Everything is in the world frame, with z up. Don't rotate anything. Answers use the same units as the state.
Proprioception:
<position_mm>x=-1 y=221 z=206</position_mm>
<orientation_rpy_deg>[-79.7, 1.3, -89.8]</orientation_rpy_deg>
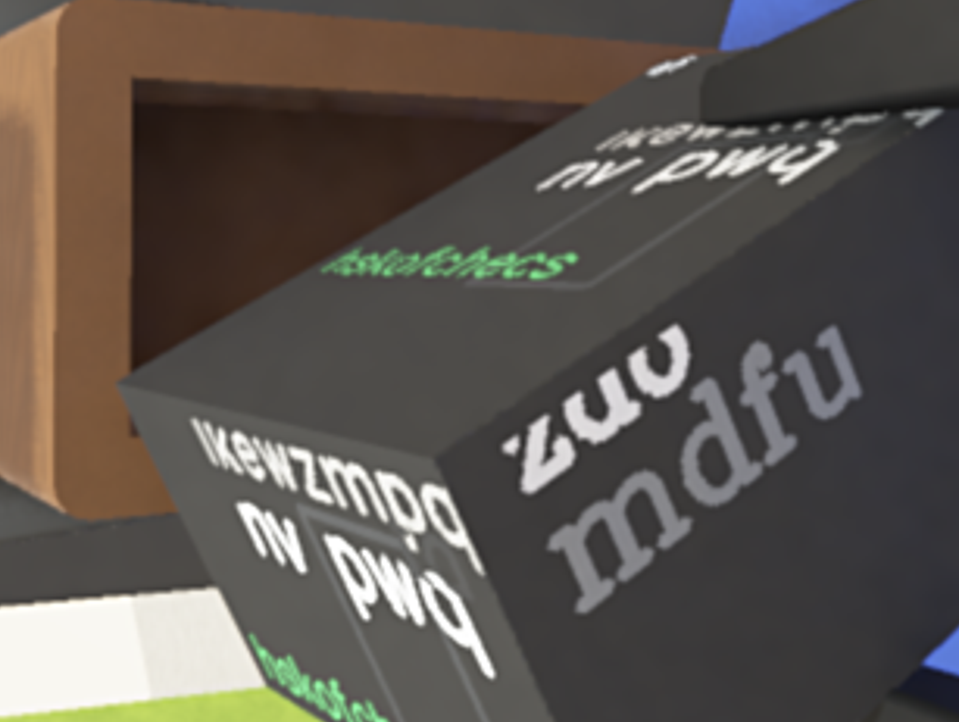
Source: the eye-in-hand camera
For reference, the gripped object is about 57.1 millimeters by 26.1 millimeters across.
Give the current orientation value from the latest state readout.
[-79.7, 1.3, -89.8]
